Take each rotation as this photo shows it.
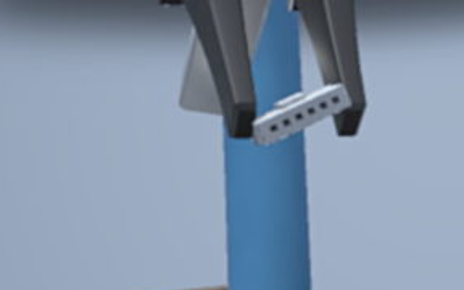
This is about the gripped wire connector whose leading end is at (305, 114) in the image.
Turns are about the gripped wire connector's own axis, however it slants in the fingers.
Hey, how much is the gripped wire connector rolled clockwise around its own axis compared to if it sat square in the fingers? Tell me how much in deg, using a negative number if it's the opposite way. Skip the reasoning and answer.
-25
